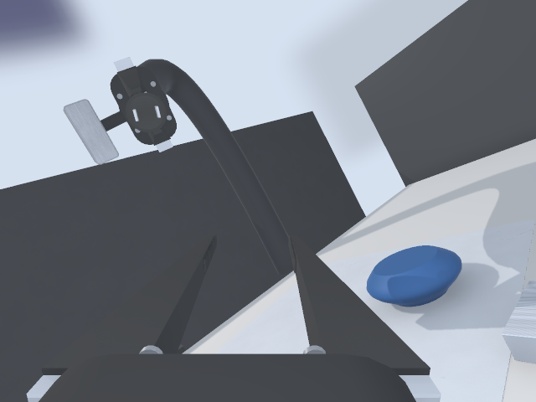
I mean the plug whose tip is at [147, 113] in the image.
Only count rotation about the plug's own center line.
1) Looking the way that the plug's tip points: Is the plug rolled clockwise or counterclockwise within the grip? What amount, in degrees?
Counterclockwise, 12°
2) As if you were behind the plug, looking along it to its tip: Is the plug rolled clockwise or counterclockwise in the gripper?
Counterclockwise
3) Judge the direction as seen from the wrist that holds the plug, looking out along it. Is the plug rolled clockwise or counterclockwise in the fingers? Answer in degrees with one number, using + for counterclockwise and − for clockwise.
12
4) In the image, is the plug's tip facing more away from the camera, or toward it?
Toward
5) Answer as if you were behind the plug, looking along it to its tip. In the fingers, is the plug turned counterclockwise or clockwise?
Counterclockwise
